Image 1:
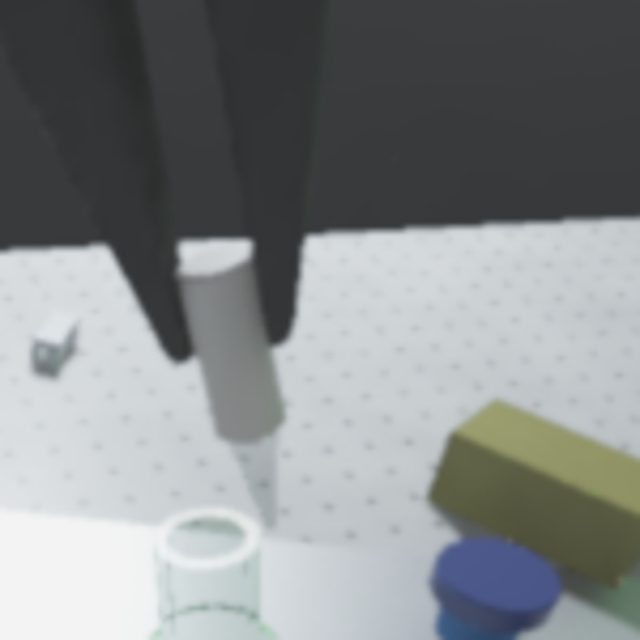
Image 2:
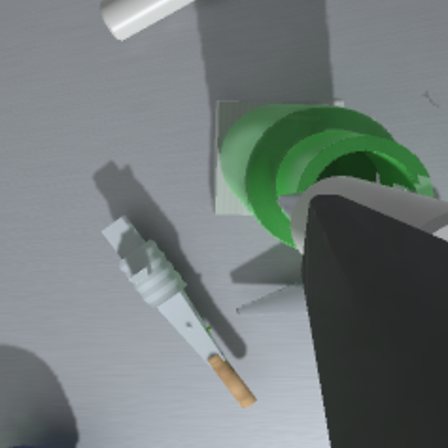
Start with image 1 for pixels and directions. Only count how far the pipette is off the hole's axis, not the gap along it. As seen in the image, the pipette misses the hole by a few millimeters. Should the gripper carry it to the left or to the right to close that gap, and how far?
To the left, 14 mm
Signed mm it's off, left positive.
-14 mm
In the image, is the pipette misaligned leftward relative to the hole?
No
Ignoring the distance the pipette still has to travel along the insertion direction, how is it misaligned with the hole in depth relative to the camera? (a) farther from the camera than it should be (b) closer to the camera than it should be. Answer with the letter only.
b
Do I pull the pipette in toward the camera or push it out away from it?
Push it out away from the camera, 1 mm.
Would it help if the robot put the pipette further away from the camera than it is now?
Yes
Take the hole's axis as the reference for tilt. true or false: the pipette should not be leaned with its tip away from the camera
false
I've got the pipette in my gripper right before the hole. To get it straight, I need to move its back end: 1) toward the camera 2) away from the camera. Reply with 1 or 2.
1
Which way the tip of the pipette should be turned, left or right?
It should be turned to the left.
